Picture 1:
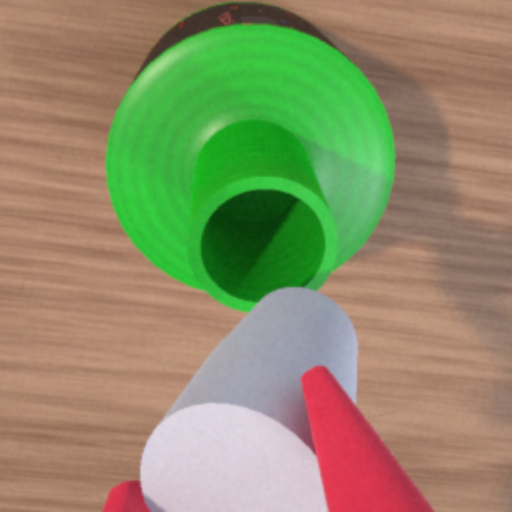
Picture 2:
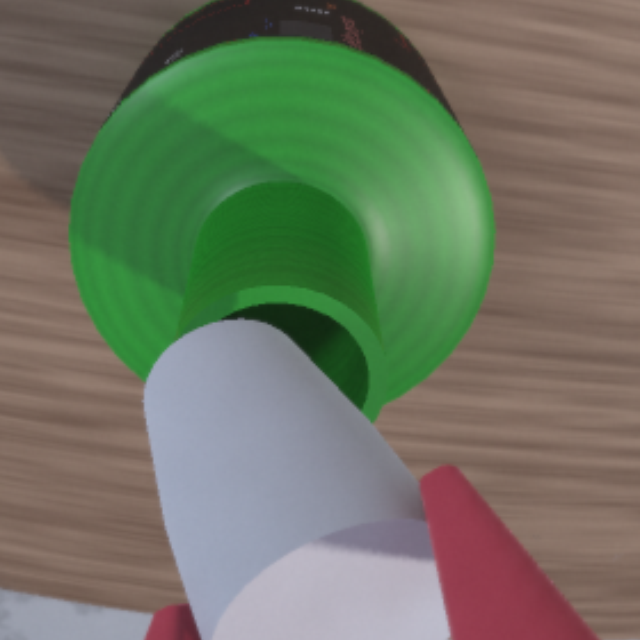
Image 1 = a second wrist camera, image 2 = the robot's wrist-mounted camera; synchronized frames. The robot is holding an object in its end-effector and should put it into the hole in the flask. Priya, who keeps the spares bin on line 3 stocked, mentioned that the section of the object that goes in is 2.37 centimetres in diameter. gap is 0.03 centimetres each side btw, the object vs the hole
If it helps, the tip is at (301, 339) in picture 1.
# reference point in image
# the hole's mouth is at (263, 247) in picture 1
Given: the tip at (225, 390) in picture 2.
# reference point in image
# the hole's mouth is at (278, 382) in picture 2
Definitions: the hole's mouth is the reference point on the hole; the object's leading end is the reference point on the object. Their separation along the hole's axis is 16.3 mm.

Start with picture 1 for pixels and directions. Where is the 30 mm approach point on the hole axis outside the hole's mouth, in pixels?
(277, 342)
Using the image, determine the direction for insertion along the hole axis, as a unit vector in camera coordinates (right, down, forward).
[-0.05, -0.26, 0.96]
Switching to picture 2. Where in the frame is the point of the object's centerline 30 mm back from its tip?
(320, 571)
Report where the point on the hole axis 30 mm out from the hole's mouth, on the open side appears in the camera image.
(275, 528)
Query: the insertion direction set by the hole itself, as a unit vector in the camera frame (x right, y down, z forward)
[-0.05, -0.26, 0.96]
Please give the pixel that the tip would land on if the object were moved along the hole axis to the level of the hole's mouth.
(233, 322)
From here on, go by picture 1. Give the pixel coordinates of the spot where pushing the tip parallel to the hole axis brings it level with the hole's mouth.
(291, 288)
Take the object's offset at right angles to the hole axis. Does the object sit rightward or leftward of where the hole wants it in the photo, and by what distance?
Rightward, 4 mm
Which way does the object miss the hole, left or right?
right
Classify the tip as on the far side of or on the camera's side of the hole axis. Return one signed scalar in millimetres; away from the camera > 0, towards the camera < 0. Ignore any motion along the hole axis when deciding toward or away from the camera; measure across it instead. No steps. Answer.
+10
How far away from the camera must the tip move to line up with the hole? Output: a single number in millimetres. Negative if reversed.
-10
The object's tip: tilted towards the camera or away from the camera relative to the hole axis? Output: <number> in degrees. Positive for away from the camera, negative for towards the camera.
+8
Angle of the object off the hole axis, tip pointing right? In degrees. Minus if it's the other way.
+19
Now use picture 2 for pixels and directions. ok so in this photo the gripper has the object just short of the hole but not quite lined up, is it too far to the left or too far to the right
too far to the left
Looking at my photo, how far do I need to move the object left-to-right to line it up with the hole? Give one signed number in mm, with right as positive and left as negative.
+6 mm
